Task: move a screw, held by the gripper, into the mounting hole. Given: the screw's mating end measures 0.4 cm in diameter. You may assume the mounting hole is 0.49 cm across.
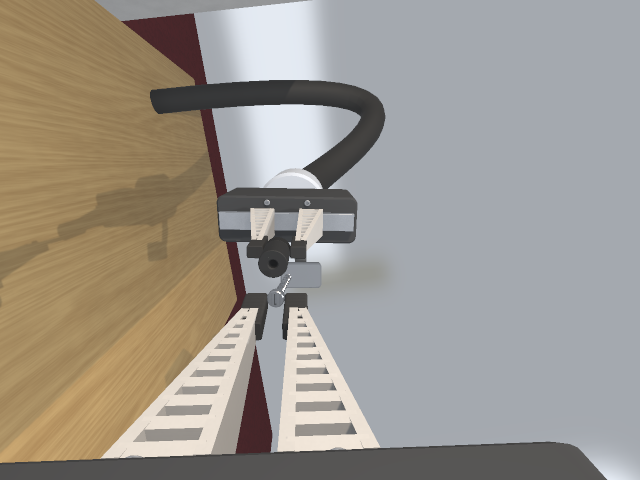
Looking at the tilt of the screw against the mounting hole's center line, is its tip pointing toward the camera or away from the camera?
away
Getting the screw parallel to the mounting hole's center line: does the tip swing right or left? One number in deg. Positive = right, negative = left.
-7
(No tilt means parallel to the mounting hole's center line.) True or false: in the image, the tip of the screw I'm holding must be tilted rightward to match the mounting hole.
False
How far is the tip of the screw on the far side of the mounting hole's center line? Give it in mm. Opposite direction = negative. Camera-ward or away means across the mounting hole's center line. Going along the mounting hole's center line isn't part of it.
1.3
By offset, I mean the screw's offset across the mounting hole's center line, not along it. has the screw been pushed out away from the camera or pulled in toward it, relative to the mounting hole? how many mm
pushed out away from the camera, 1.3 mm
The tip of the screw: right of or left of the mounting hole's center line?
right
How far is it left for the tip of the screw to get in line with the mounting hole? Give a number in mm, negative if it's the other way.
9.5
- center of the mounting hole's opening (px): [272, 264]
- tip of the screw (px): [288, 277]
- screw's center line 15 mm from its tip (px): [282, 287]
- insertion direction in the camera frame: [-0.02, -0.28, 0.96]
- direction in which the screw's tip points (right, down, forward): [0.09, -0.22, 0.97]
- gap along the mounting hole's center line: 8.9 mm
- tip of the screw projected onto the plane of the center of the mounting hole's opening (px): [289, 270]
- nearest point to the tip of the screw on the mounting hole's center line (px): [270, 270]
